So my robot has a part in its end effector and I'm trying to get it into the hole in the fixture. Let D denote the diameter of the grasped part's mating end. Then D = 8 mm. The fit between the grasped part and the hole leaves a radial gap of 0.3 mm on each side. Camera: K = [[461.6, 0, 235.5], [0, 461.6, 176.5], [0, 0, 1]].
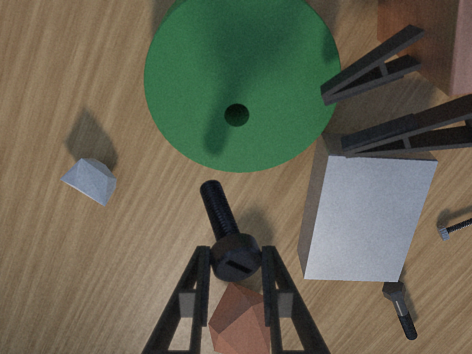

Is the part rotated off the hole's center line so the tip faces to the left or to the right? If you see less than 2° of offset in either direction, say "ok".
left

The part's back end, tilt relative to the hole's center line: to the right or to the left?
right

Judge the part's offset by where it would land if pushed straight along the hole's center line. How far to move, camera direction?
22.6 mm toward the camera.

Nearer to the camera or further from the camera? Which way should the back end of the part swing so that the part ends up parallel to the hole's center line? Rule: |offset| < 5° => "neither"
nearer

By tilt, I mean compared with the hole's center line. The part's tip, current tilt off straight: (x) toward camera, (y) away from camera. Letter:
x
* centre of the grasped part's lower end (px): [210, 187]
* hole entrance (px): [236, 115]
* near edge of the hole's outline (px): [236, 103]
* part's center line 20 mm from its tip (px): [225, 229]
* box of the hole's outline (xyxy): [224, 103, 249, 126]
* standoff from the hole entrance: 9.1 mm
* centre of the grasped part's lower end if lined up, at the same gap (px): [238, 126]
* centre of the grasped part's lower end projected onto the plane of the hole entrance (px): [210, 174]
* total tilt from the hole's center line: 18°
